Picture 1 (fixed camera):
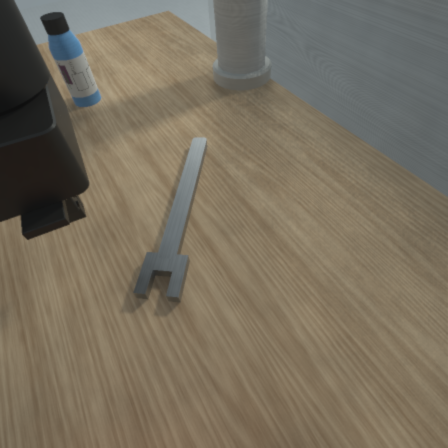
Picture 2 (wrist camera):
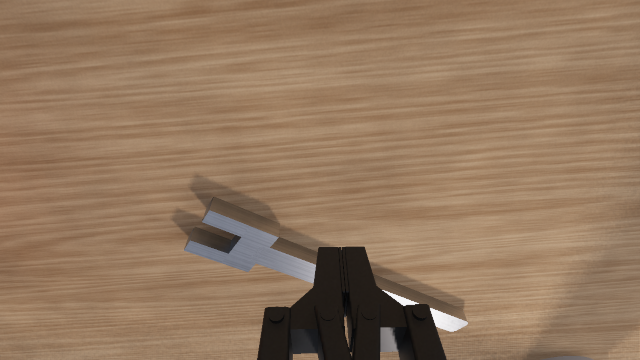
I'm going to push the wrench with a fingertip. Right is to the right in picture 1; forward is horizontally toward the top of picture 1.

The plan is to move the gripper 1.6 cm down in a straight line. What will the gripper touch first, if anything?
Nothing
